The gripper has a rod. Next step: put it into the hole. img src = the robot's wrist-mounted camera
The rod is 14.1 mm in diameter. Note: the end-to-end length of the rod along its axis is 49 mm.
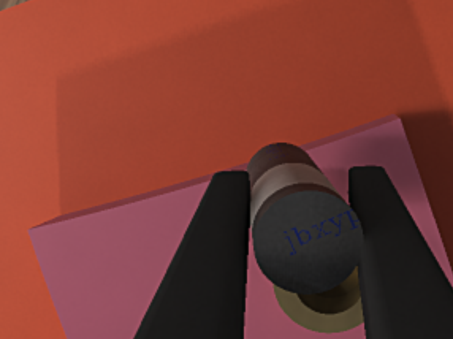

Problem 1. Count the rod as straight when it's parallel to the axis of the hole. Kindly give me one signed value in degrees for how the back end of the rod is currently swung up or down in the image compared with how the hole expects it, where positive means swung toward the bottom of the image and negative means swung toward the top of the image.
+1.9°

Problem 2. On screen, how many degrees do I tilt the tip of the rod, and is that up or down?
1.9°, down

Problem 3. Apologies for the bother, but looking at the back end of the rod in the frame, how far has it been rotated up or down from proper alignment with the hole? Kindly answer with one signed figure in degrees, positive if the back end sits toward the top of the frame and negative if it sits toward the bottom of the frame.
-1.9°

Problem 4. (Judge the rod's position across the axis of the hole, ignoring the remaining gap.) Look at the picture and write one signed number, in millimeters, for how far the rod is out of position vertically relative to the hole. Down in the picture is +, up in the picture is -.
-23.2 mm

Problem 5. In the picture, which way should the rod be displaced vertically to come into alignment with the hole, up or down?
Down

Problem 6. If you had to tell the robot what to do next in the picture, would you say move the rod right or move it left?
I'd say move it right.

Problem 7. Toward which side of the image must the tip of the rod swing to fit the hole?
Right

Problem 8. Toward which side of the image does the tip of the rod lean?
Left

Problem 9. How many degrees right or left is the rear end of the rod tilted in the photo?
9.5° right.
